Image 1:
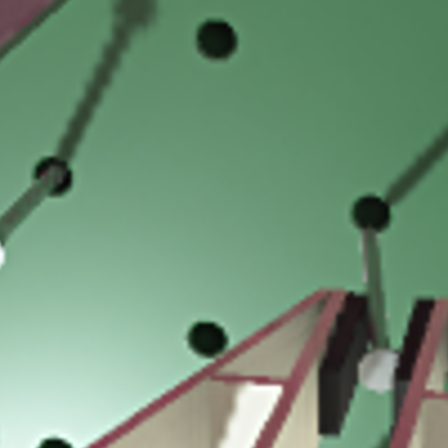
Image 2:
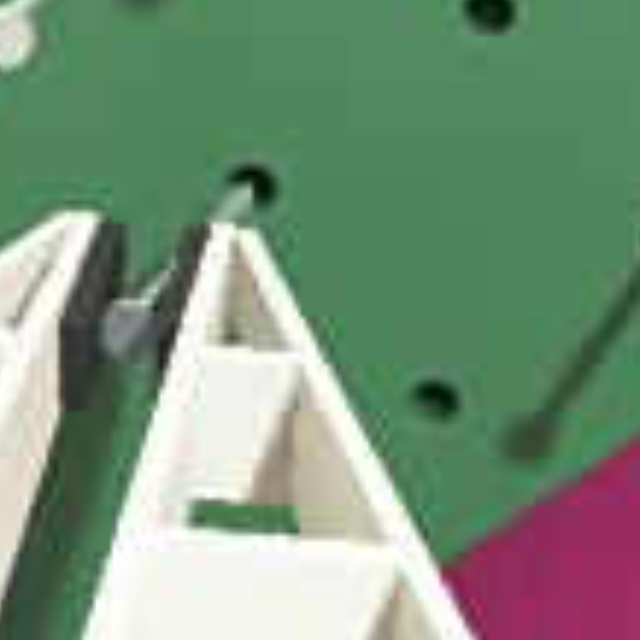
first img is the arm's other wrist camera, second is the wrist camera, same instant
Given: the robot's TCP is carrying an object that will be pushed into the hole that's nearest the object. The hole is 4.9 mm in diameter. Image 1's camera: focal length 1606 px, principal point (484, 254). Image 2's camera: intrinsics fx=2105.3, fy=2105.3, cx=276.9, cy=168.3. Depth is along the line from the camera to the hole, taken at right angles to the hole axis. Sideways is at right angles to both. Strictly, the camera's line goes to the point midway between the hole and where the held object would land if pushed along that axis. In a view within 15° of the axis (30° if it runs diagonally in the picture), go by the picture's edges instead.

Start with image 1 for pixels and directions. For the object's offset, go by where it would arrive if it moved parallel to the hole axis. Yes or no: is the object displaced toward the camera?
No
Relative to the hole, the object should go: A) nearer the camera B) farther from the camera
A
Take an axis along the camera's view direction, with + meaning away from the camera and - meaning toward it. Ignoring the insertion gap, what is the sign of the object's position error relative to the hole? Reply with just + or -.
+
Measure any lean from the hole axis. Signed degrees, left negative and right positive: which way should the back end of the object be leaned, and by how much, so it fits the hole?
-10°
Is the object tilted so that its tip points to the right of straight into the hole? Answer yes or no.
no
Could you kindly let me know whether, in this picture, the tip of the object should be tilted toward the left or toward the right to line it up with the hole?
The tip should be tilted toward the right.
